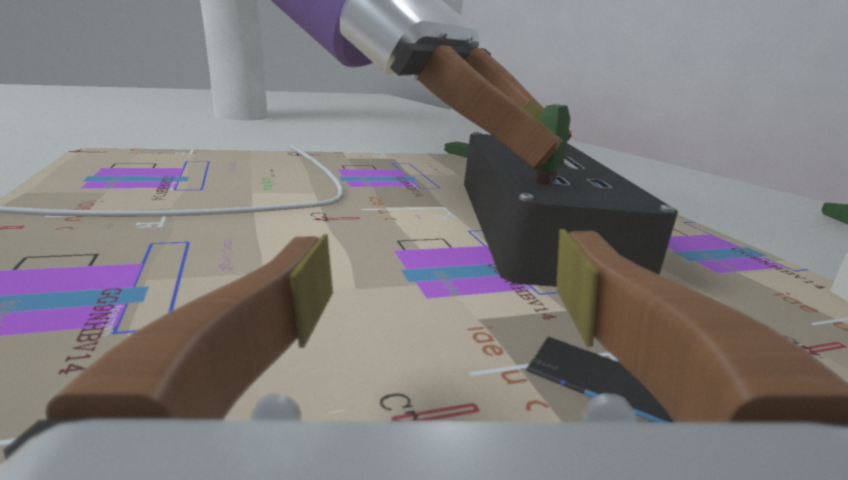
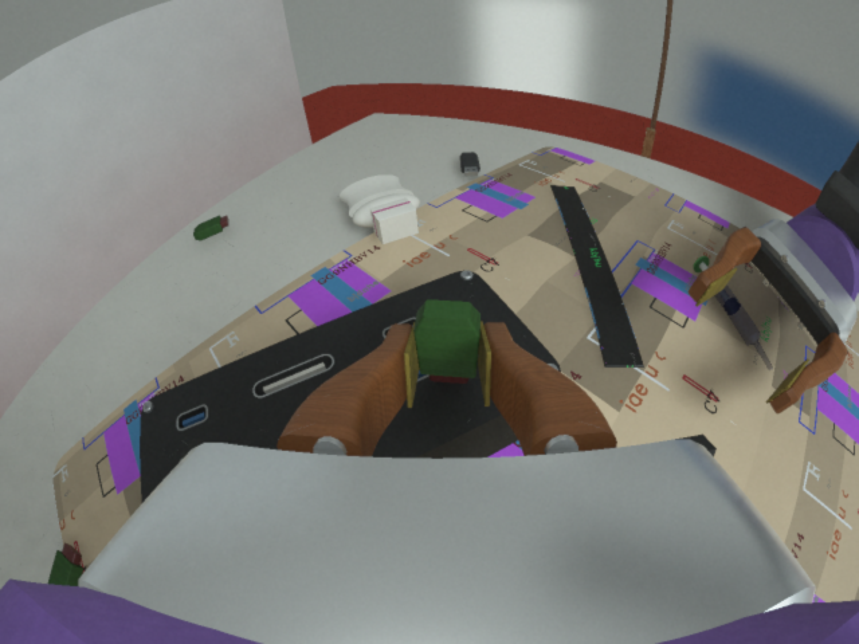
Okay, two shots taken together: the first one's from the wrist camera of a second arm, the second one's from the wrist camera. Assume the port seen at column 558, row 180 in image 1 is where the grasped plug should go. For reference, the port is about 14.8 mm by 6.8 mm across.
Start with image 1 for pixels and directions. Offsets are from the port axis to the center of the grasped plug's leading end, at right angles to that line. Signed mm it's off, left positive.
6 mm
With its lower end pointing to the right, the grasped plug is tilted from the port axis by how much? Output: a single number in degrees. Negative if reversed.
2
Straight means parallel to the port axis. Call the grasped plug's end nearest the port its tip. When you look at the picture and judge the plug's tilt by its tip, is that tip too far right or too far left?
The tip is too far right.
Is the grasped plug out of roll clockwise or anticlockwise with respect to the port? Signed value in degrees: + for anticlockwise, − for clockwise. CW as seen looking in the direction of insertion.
-34
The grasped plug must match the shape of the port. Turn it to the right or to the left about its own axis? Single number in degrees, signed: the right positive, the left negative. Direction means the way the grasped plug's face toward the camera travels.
34
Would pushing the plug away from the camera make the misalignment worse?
No
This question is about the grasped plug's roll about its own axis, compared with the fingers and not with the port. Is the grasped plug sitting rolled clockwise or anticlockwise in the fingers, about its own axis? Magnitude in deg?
Clockwise, 6°
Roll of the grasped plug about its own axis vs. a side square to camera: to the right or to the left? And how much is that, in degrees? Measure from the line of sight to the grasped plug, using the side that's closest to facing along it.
Left, 17°
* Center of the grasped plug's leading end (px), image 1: [546, 181]
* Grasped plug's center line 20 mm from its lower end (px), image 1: [551, 140]
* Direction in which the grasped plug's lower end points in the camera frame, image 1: [-0.04, 0.93, 0.35]
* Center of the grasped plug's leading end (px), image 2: [449, 375]
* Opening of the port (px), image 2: [425, 367]
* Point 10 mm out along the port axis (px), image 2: [423, 350]
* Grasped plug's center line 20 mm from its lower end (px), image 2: [448, 342]
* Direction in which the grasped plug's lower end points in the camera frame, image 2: [0.06, 0.64, 0.77]
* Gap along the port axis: 0 mm
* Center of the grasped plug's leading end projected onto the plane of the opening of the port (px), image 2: [449, 375]
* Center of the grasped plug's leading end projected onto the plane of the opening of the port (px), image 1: [545, 181]
